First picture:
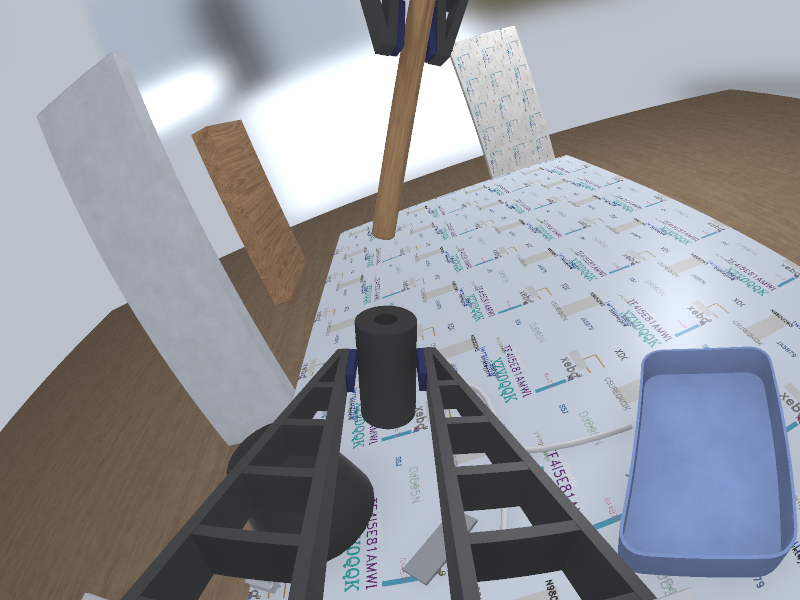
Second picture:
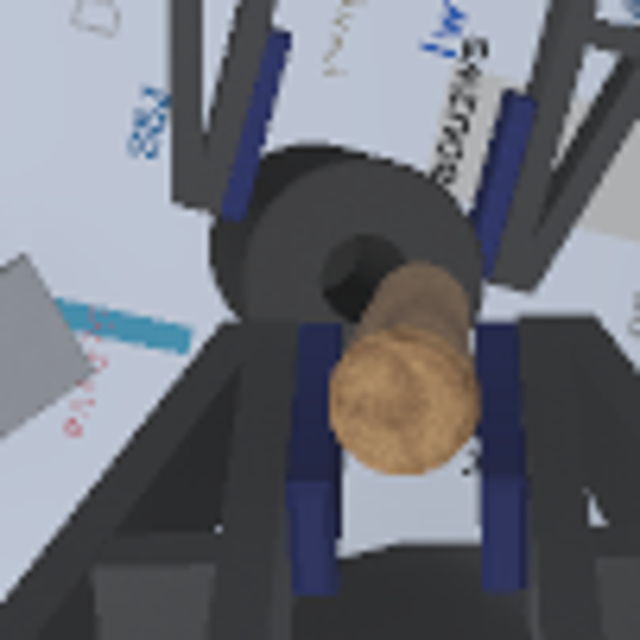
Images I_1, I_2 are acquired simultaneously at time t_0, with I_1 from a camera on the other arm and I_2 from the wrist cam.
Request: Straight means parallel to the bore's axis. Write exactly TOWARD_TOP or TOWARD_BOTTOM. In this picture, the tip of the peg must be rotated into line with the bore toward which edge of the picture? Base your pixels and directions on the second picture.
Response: TOWARD_TOP
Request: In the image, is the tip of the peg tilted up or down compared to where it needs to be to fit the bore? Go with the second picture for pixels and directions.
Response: down
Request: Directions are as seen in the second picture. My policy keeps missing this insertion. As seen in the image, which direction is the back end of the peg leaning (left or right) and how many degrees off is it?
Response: Left, 9 degrees
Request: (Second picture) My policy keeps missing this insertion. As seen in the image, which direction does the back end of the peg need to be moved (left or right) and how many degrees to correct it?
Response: Right, 9 degrees
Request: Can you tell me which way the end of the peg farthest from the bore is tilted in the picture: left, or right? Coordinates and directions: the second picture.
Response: Left
